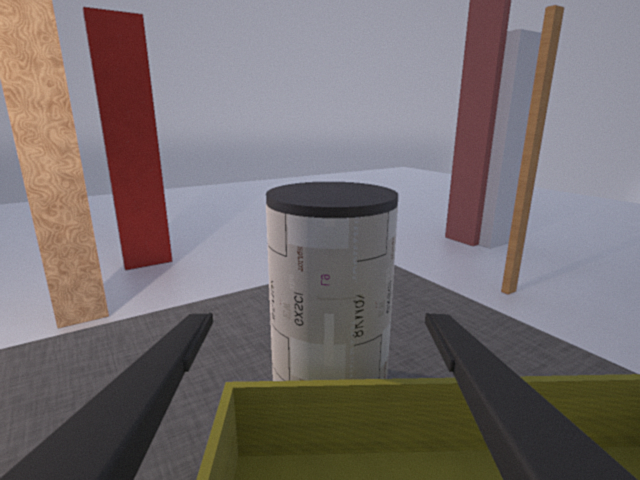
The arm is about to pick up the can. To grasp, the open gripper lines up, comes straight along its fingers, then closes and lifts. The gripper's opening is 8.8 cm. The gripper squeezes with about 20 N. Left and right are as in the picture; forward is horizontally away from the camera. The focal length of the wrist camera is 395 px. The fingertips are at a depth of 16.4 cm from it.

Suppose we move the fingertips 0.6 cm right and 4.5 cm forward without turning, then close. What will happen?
It's held firmly, and lifts cleanly.

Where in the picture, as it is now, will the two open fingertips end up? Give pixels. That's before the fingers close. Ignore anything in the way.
(247, 275) and (414, 276)

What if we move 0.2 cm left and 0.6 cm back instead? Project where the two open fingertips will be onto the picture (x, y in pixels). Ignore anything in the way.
(204, 325) and (424, 325)

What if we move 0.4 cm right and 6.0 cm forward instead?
(248, 264) and (404, 264)
